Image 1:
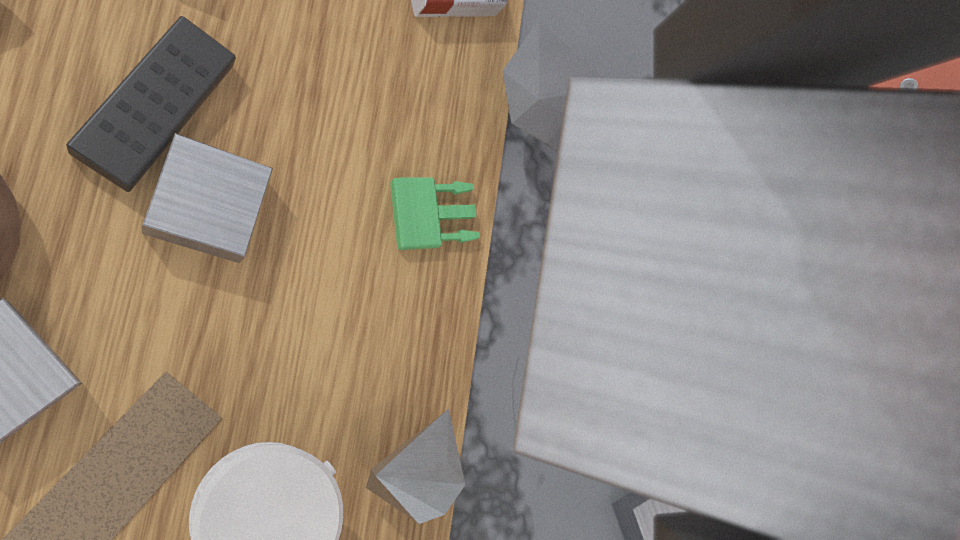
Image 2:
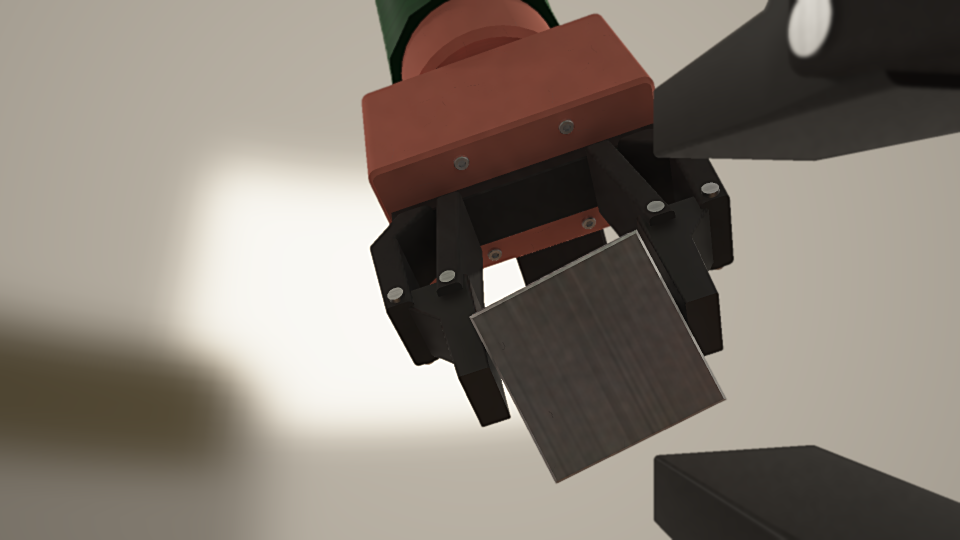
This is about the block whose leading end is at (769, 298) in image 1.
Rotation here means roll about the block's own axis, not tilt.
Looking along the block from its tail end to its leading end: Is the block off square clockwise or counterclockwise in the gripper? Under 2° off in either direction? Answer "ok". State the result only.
Clockwise
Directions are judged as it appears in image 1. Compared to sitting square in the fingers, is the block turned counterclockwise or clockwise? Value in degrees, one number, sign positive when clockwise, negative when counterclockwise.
9
